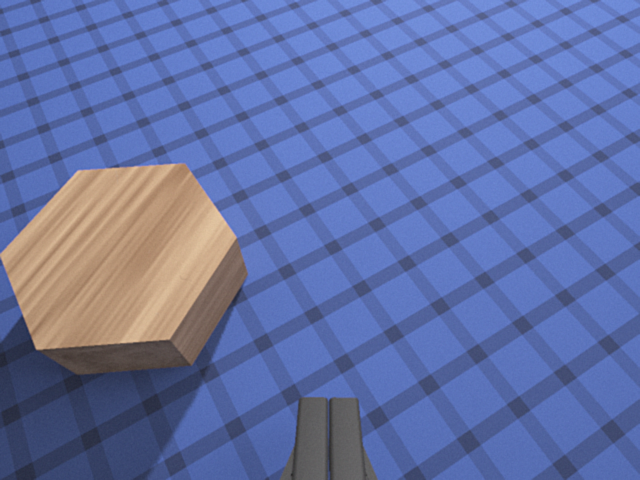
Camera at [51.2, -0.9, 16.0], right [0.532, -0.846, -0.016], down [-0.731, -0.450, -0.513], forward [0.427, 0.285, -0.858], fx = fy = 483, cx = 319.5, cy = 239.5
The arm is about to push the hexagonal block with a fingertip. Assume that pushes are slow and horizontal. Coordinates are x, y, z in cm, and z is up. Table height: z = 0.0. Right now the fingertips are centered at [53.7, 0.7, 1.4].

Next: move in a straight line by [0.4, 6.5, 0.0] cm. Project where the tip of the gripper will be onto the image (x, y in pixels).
[168, 291]

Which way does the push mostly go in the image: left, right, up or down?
left

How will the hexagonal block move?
It slides along with almost no turn.
